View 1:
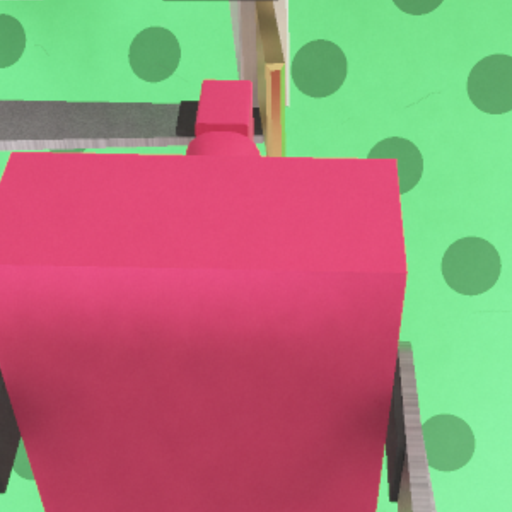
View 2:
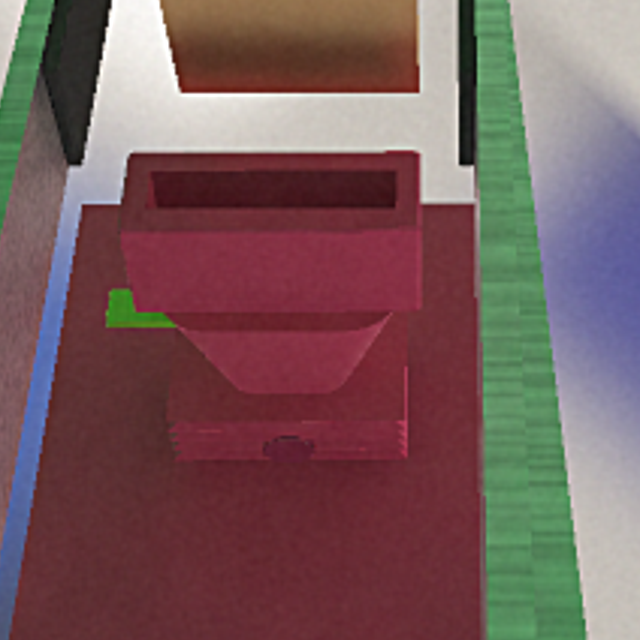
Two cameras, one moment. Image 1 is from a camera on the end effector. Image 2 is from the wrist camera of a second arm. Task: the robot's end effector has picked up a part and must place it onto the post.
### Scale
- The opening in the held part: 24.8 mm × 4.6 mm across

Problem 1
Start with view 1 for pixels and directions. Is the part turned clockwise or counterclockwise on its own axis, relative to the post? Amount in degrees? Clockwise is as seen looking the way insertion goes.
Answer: 1° clockwise
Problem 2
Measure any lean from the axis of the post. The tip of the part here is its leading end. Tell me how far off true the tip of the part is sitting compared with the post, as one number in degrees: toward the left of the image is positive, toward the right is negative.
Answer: -7°
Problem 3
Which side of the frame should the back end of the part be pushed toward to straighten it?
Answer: Right
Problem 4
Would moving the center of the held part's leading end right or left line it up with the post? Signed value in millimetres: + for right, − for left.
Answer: 10
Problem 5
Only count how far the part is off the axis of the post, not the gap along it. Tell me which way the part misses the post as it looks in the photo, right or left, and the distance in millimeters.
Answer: Left, 10 millimeters
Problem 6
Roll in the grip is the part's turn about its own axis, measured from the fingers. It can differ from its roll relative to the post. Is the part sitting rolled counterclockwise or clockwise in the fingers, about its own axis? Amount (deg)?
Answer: 0°
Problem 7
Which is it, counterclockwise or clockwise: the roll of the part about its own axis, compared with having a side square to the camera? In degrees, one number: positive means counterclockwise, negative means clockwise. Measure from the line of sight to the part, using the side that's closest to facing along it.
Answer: 7
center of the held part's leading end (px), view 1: (229, 144)
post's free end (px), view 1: (276, 119)
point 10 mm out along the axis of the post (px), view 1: (281, 146)
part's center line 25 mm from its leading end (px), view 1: (221, 223)
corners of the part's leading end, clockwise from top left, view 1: (201, 78), (252, 79), (254, 203), (209, 202)
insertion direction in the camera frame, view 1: [-0.10, -0.70, 0.70]
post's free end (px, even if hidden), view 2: (301, 82)
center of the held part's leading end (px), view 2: (272, 189)
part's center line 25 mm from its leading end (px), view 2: (285, 320)
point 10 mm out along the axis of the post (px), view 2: (307, 130)
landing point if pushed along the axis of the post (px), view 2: (268, 169)
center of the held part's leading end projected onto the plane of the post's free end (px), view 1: (228, 133)
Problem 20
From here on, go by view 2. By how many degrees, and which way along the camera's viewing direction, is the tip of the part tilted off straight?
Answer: 7° away from the camera
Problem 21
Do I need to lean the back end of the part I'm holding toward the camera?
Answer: No.
